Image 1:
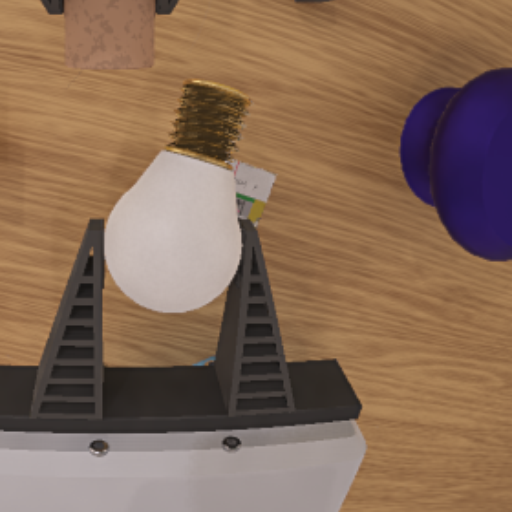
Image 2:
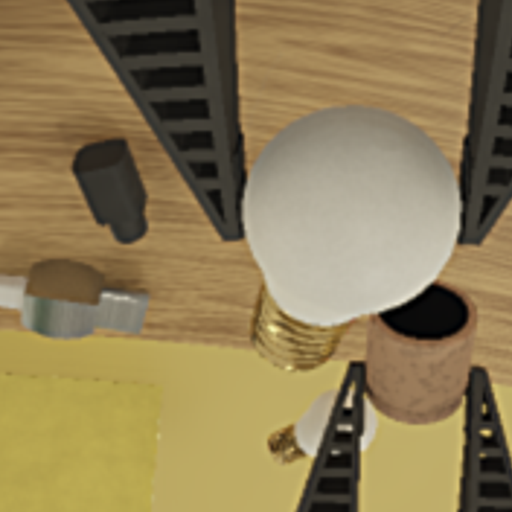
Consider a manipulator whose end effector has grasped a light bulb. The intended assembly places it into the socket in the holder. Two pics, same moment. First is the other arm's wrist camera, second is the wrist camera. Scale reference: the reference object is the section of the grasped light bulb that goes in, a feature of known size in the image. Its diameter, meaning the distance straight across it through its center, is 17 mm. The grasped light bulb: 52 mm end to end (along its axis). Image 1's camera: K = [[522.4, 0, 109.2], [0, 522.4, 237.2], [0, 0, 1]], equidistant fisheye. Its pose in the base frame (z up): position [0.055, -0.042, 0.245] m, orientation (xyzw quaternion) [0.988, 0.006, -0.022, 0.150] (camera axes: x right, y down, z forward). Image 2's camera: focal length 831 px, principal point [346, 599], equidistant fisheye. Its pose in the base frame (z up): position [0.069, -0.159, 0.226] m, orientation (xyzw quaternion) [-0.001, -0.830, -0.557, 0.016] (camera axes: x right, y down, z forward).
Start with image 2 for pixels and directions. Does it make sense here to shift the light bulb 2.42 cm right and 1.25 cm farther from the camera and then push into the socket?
No. Swing the light bulb's tail end 16 degrees left and 15 degrees farther from the camera, pivoting on its leading end. Then make that move, and push it straight in.
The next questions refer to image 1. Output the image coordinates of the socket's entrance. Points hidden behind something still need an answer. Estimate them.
[109, 65]
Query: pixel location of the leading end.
[218, 90]
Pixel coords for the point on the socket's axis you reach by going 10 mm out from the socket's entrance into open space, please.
[109, 105]
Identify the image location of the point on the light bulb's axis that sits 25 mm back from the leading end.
[187, 195]
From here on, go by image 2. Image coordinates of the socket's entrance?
[423, 309]
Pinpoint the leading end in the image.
[292, 333]
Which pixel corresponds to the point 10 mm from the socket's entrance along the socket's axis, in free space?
[427, 269]
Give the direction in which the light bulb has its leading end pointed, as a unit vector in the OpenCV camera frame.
[-0.29, 0.22, 0.93]
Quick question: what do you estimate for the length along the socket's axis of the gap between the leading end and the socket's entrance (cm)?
0.39
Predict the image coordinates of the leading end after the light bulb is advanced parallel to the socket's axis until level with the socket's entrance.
[293, 348]
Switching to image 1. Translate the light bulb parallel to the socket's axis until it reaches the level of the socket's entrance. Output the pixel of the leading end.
[219, 73]
